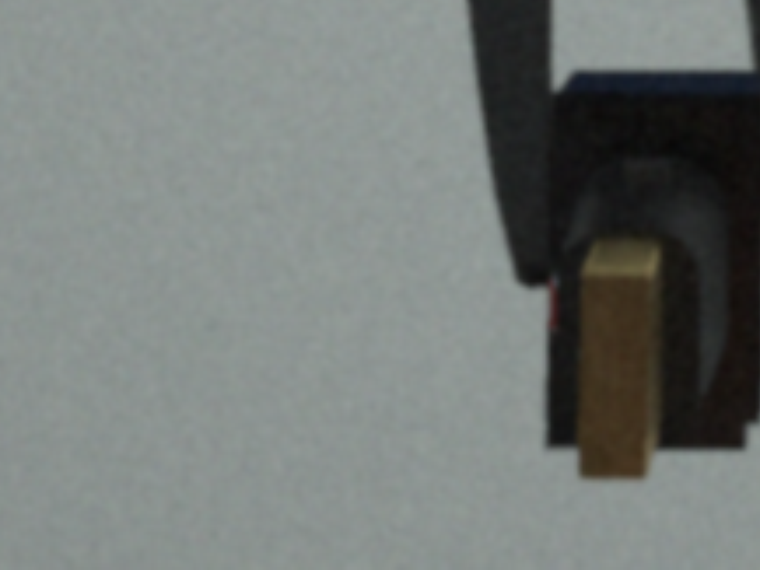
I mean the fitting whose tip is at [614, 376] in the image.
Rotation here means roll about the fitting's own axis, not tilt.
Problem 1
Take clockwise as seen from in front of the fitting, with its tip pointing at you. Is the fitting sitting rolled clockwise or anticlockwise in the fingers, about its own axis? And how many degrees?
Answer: 4° clockwise

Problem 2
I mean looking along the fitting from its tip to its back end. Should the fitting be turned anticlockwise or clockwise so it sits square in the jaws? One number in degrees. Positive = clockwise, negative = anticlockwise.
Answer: -4

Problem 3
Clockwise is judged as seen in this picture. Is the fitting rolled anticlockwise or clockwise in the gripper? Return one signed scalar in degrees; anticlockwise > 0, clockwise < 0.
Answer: -4

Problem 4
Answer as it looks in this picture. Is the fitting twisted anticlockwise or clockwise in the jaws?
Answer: Clockwise
